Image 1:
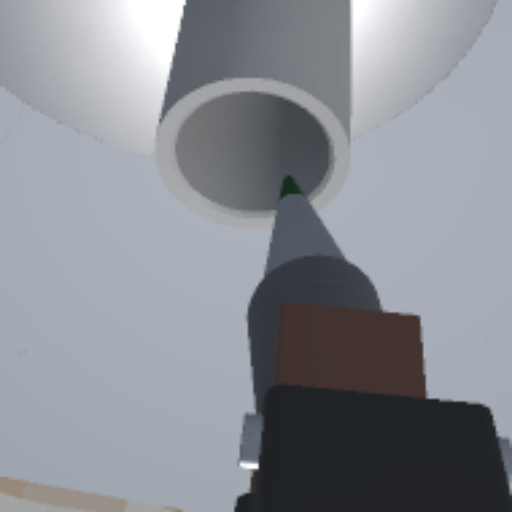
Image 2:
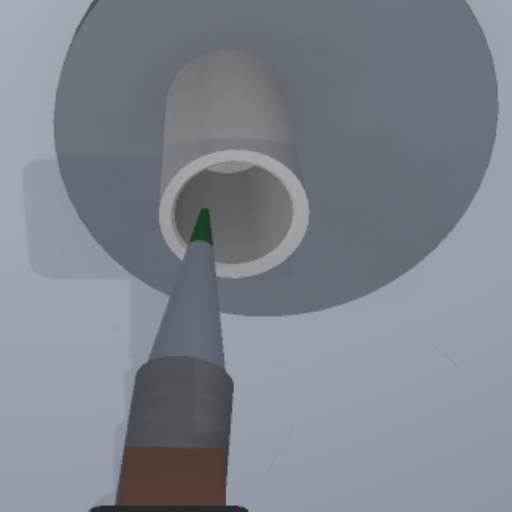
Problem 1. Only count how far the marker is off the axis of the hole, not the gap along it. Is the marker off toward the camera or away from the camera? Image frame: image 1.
away from the camera

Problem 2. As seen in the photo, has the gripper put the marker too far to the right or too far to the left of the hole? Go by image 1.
It has put it too far to the right.

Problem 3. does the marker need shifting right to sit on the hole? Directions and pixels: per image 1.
no

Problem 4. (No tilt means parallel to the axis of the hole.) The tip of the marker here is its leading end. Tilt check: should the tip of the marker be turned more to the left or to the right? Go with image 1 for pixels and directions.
right

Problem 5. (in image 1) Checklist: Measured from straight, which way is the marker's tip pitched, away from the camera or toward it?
The tip is pitched 16° away from the camera.

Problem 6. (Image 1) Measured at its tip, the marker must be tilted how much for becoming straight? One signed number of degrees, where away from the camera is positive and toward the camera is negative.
-16°

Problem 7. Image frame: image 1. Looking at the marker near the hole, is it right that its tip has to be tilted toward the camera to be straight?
Yes
